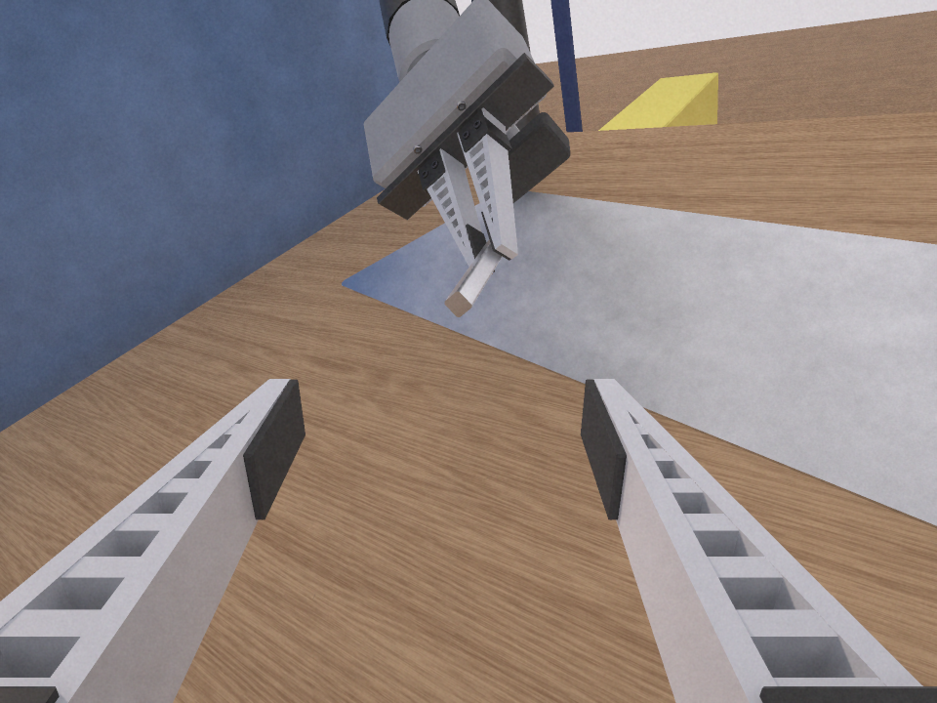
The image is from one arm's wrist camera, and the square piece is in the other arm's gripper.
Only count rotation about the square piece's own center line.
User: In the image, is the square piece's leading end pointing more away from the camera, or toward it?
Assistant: toward
